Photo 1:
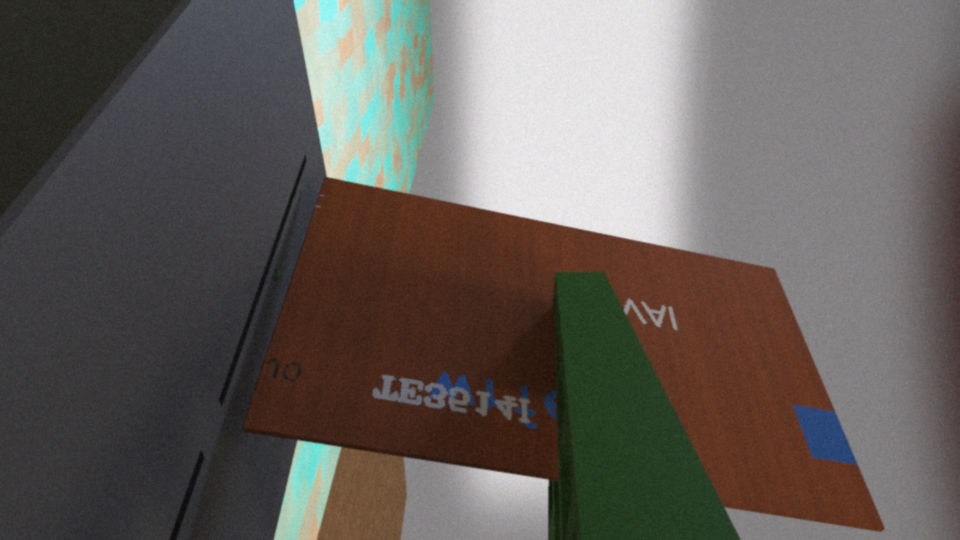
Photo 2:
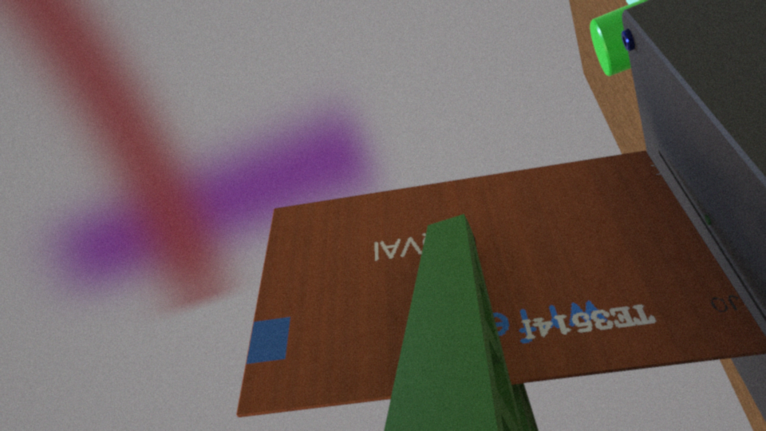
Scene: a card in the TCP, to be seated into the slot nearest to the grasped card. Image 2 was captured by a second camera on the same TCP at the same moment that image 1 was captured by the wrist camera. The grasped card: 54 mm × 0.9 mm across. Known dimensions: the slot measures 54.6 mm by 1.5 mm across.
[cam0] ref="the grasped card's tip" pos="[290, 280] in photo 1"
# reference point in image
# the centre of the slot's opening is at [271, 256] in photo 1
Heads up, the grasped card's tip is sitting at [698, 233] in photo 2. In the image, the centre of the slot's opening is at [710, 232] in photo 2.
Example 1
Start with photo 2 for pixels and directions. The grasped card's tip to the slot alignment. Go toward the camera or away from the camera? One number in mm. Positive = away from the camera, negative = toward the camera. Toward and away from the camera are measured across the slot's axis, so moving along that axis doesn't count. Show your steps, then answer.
Photo 2: tip at [698, 233], slot at [710, 232]
Photo 1: tip at [290, 280], slot at [271, 256]
Let g be the gap along the axis, d the offset away from photo 2's camera, and s the offset downward in photo 2
s ≈ -0.5 mm
In photo 2 it looks 1.9 mm out along the axis: 0.98 g + 0.21 d = 1.9
In photo 1 it looks 3.5 mm across the axis (down is positive): -1.0 d - 0.02 s = 3.5
Solving: g = 2.7 mm, d = -3.5 mm
So: +3.5
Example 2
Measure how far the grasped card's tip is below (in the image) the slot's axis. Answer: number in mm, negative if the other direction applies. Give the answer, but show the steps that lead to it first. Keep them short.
Tip at [698, 233], slot at [710, 232]
Gap along the axis ≈ 2.7 mm
Pushed straight in, it lands at [713, 228]
Its miss has a component of 2.7 px up in the image
Scale that way ≈ 5.37 px/mm
Offset = 2.7 / 5.37 = 0.5 mm
So: -0.5
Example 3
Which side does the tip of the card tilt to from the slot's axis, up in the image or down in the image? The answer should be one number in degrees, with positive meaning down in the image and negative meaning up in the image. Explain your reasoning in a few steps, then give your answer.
Tip at [698, 233]
50 mm back along its center line: [434, 270]
If it were straight, that would be at [448, 306]
The difference has a component of 37.1 px up in the image
At about 4.95 px/mm, that's 37.1 / 4.95 = 7.5 mm
Its rear end leans asin(7.5 / 50) = 9° that way, so its tip points down in the image
So: +9
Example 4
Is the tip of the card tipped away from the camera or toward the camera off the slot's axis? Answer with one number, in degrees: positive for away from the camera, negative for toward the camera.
+12
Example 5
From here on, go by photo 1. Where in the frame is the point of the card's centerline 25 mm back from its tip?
[455, 311]
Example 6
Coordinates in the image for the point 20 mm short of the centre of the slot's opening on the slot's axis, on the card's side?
[406, 255]
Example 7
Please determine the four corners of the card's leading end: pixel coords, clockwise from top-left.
[323, 180], [322, 185], [244, 422], [244, 417]
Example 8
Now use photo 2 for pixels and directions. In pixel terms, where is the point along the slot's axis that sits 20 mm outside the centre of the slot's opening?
[605, 263]
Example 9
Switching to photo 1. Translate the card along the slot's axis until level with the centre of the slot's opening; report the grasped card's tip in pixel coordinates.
[272, 280]
